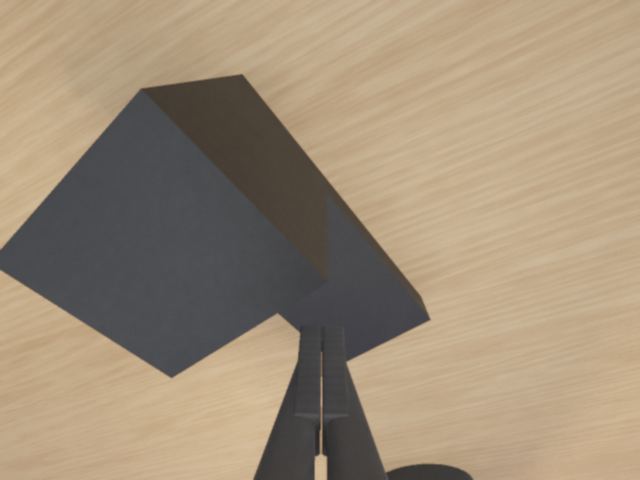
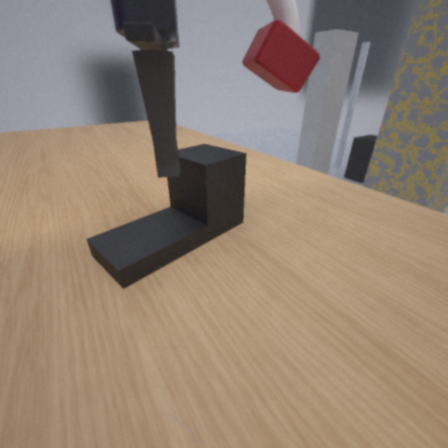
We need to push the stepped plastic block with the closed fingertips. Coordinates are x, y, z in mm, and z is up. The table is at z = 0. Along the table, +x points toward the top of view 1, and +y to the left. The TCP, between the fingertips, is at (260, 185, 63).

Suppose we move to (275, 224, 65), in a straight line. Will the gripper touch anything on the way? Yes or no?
Yes

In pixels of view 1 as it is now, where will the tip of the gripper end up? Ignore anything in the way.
(171, 309)

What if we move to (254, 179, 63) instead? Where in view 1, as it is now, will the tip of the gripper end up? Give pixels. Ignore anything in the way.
(341, 358)

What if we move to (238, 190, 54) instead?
(308, 368)

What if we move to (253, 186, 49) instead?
(317, 327)

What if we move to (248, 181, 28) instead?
(332, 296)
